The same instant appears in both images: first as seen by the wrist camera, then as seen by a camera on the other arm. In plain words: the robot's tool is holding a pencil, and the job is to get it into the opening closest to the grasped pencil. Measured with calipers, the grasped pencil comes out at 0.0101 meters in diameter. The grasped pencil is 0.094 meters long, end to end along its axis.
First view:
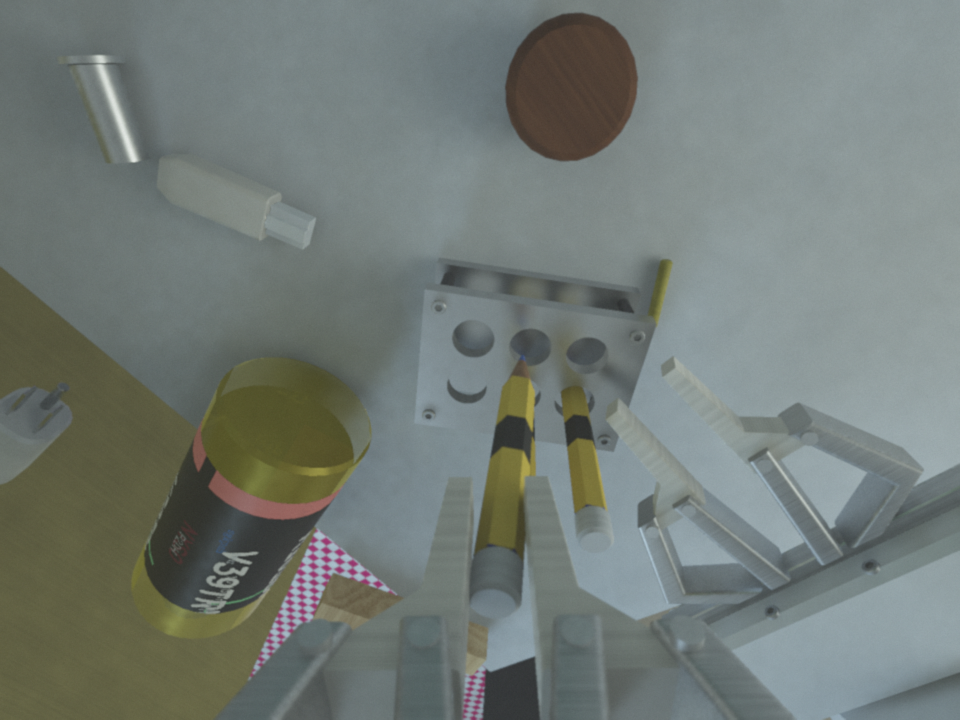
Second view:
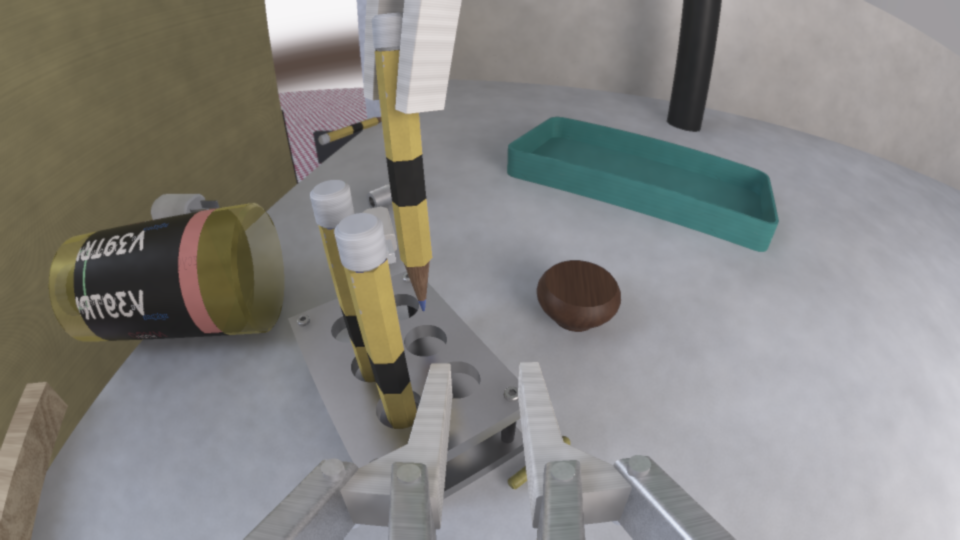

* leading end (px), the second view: [423, 310]
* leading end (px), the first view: [522, 356]
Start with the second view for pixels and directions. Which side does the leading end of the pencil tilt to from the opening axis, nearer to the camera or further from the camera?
nearer
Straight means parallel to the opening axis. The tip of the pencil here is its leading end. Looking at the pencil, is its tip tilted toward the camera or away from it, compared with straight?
toward
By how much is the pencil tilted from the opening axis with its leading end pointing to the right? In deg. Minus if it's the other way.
1
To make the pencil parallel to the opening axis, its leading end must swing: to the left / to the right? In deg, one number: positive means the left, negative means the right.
1
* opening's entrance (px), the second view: [425, 340]
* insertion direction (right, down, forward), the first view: [0.05, -0.50, 0.87]
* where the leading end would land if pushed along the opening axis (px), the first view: [522, 341]
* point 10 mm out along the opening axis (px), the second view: [422, 320]
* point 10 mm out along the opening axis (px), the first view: [530, 361]
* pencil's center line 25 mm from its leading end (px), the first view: [517, 396]
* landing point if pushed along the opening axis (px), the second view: [426, 332]
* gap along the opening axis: 10.9 mm
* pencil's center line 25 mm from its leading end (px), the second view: [415, 248]
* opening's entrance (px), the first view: [530, 347]
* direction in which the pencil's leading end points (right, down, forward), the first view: [0.11, -0.48, 0.87]
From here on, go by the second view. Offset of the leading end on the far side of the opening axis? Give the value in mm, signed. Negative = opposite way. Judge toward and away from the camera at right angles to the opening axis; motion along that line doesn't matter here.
3.8
